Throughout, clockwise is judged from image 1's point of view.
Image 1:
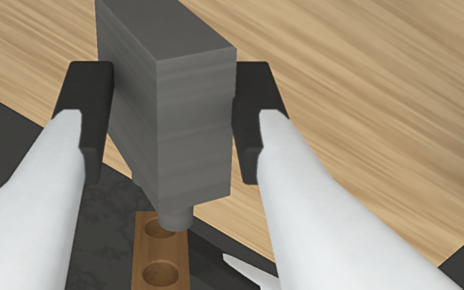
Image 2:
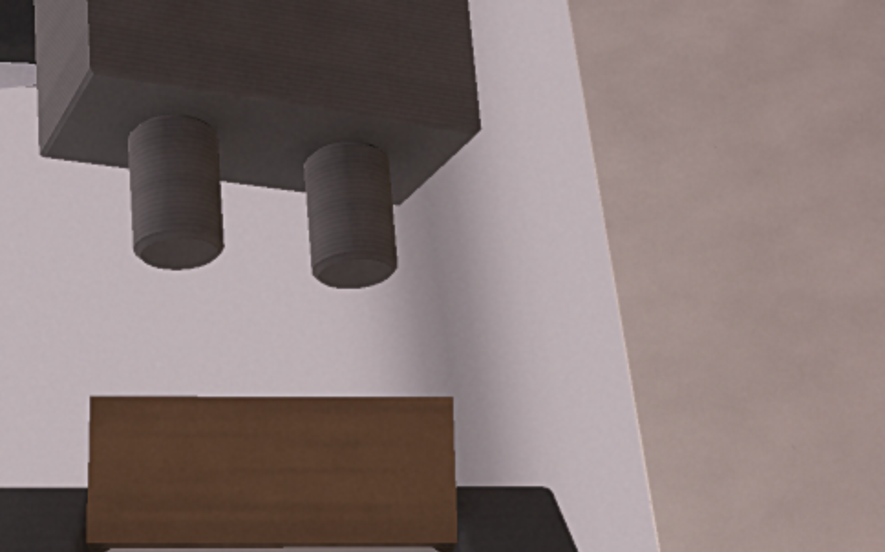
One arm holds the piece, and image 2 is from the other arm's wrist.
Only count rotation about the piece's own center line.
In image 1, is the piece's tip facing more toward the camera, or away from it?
Away
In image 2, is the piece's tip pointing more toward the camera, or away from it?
Toward
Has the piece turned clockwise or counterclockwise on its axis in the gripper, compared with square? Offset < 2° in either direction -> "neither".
Counterclockwise
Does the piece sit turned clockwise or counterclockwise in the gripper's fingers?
Counterclockwise
